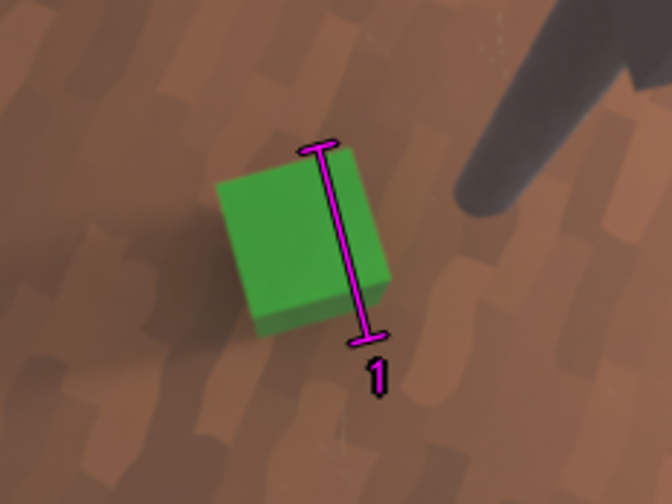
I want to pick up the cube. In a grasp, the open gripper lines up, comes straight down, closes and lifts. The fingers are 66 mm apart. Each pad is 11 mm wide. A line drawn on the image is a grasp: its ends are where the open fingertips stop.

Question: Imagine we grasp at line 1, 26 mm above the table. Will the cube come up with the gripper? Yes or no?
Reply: Yes
